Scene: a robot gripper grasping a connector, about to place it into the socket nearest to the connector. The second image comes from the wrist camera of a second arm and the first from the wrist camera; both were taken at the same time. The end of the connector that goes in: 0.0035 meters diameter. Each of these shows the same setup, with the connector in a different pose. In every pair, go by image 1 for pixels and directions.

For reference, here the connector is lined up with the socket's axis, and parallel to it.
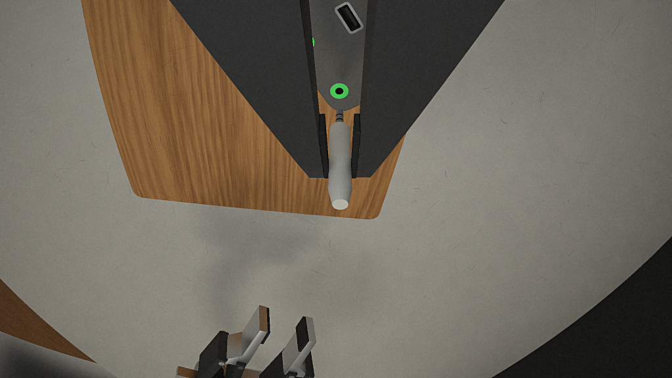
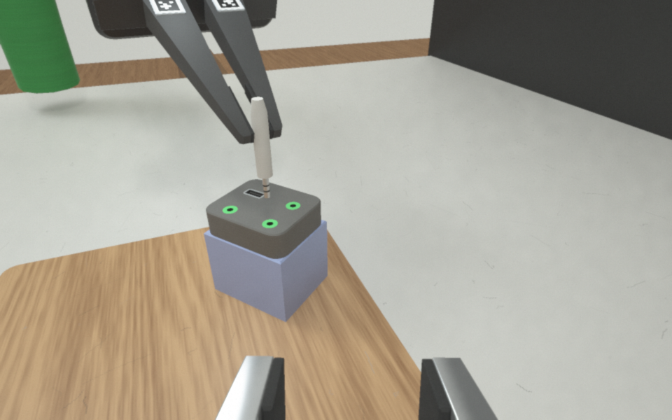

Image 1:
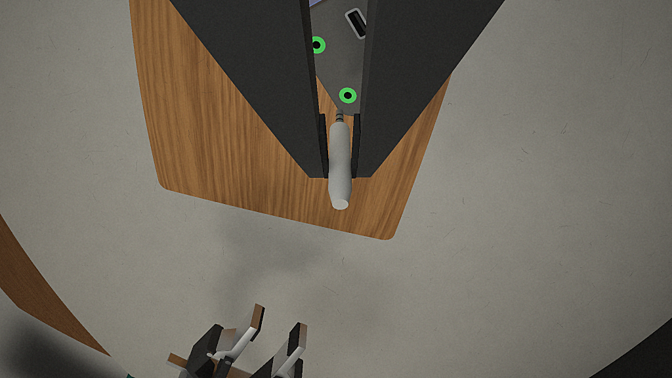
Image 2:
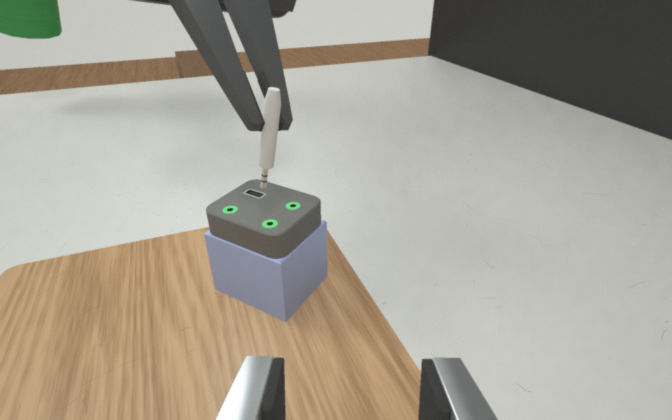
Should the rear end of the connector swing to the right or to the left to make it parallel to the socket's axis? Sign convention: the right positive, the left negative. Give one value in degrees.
-10
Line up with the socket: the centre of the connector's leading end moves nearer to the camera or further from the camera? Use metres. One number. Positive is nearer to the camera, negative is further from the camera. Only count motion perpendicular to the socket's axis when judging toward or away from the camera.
-0.0029
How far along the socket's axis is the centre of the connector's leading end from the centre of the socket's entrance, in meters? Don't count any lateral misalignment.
0.0226 m

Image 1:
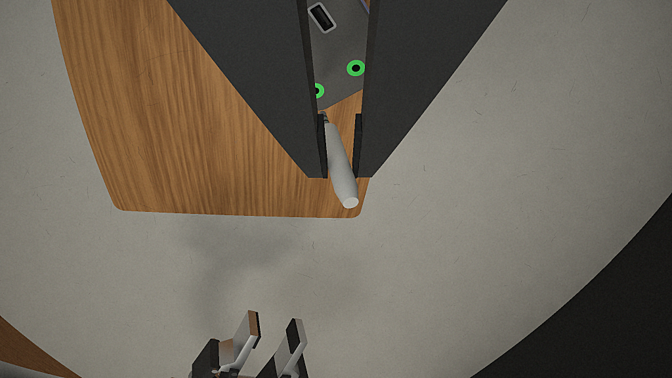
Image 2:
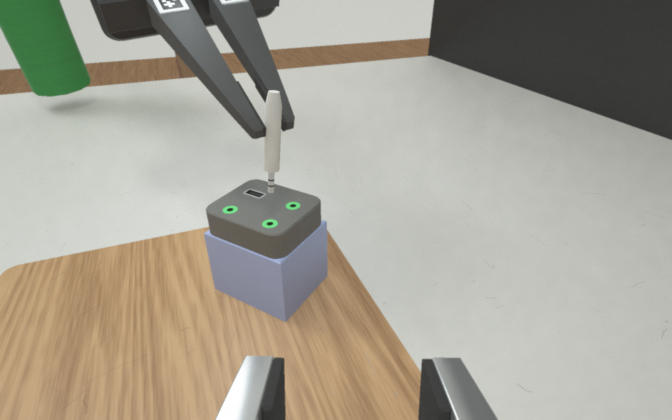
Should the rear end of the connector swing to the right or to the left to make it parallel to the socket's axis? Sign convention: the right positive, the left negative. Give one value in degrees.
-7
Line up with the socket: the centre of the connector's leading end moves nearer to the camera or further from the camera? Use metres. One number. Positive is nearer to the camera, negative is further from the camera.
0.0001
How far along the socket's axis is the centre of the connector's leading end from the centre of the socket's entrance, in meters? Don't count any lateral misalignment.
0.0202 m
